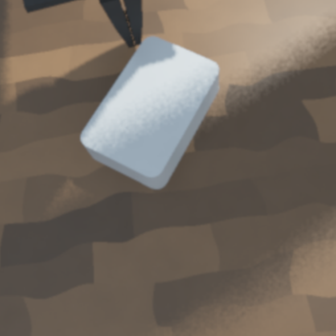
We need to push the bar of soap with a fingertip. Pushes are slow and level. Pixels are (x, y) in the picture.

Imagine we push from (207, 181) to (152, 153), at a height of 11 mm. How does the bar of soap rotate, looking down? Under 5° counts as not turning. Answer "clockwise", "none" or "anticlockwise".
clockwise
